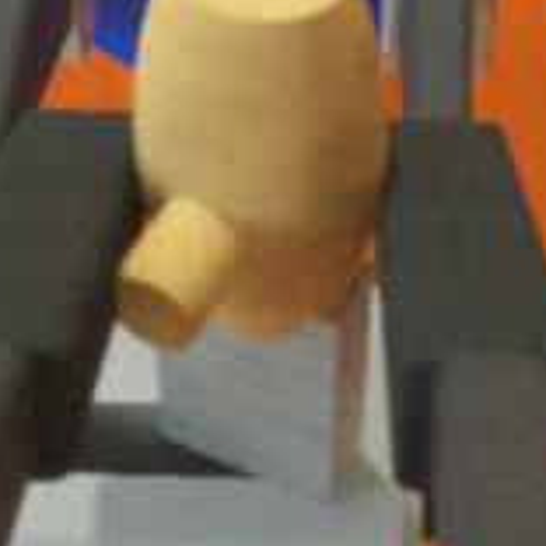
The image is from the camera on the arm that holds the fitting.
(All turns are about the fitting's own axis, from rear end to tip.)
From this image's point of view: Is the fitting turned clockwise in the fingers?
Yes
